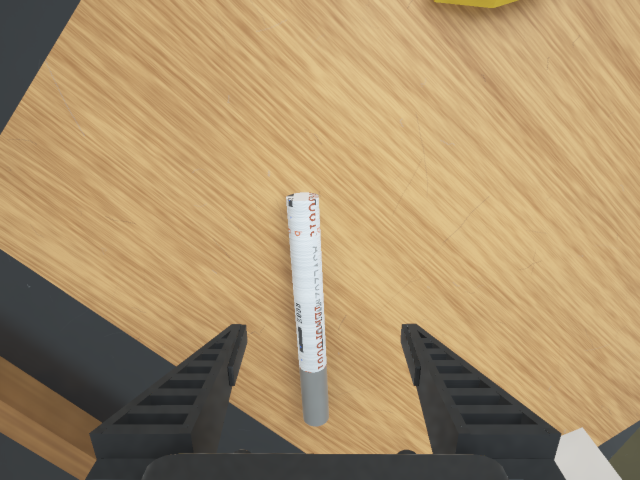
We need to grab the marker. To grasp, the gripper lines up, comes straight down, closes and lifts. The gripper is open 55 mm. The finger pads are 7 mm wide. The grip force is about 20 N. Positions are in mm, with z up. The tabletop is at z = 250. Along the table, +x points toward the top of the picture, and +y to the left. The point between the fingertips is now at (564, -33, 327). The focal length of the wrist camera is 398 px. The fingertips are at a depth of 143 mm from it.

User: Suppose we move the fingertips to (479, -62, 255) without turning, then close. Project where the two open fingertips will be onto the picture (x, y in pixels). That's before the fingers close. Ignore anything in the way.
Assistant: (324, 382) and (415, 382)

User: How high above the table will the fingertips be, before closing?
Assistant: 5 mm

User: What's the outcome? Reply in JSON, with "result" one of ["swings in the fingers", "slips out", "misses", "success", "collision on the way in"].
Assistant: {"result": "collision on the way in"}
